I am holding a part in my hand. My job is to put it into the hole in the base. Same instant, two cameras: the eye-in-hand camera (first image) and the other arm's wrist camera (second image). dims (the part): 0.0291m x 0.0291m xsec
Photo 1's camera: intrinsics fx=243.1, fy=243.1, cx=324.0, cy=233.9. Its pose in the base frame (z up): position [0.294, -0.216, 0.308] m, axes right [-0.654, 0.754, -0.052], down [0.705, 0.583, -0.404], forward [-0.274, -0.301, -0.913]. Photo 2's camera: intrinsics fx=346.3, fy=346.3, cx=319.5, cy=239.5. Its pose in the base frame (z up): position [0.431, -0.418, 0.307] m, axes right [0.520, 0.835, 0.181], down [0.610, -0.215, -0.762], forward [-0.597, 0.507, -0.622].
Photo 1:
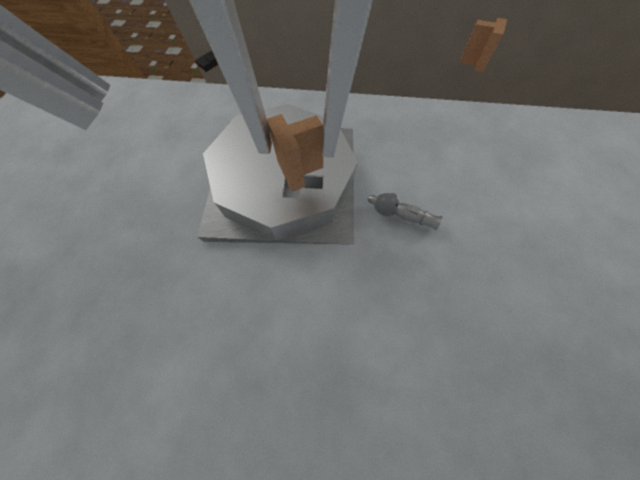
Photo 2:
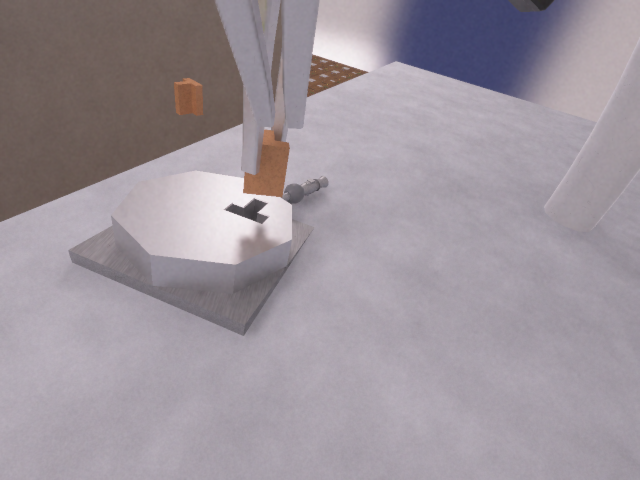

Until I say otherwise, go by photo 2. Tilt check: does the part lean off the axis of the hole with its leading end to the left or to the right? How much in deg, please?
right, 1 degree
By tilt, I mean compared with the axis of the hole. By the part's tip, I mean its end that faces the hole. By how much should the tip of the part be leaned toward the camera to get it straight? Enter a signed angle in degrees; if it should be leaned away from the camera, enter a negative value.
2°
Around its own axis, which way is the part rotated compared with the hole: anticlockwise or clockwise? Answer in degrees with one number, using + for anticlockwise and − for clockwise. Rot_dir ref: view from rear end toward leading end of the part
27
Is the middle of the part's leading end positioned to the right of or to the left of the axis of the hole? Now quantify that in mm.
right, 5.7 mm
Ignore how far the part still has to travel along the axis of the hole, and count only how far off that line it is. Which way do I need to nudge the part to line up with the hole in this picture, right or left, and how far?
Left, 5.7 mm
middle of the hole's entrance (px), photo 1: [303, 181]
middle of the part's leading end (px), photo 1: [303, 170]
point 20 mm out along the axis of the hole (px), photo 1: [302, 165]
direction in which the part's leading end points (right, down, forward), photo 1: [0.00, 0.40, 0.91]
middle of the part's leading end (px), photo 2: [262, 185]
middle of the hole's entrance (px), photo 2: [252, 207]
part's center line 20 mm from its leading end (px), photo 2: [265, 162]
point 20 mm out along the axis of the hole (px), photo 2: [255, 185]
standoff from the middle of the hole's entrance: 21.8 mm
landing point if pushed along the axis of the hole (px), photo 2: [259, 209]
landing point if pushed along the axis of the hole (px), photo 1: [304, 187]
